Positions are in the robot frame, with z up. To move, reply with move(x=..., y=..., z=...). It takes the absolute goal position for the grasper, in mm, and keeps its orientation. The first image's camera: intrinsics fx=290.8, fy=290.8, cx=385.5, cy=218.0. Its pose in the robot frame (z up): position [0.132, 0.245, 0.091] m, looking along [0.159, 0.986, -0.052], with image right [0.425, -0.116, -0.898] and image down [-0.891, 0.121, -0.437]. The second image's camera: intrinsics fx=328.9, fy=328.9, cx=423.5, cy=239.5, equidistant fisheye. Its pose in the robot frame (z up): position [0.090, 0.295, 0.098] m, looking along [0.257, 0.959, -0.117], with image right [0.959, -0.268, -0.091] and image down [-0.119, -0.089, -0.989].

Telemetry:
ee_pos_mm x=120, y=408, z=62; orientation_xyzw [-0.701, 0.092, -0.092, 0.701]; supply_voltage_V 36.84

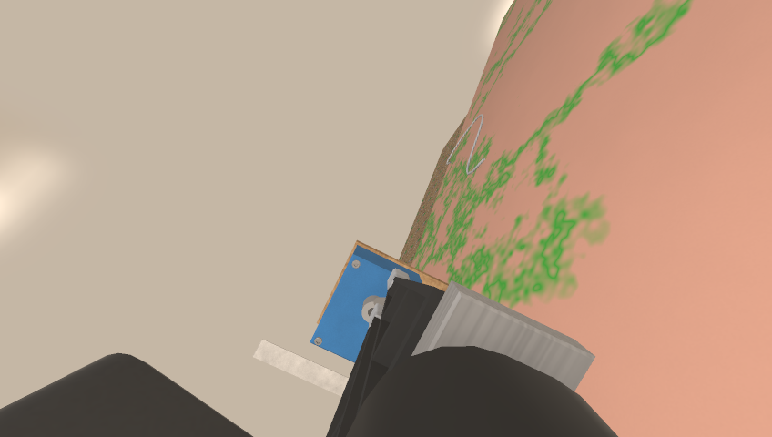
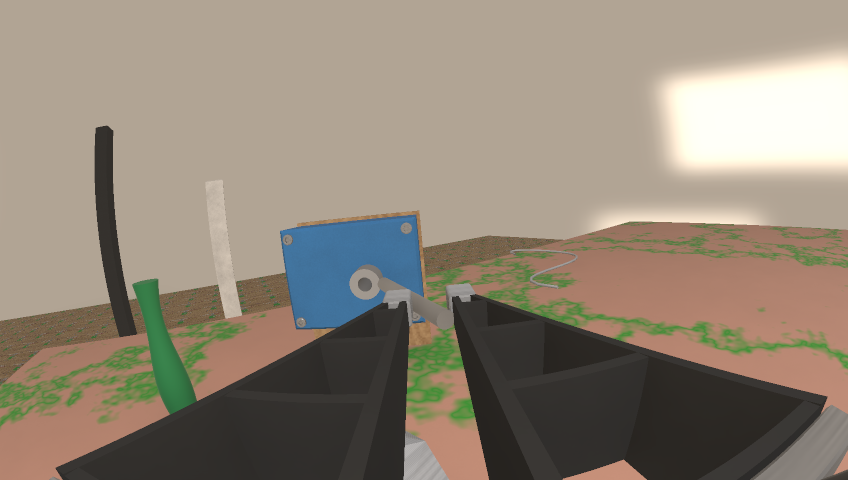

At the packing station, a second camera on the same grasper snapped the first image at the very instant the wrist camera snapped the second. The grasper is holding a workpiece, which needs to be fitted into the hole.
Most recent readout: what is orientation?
[-0.701, 0.092, -0.092, 0.701]
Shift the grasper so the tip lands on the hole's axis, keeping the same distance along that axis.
move(x=110, y=411, z=61)
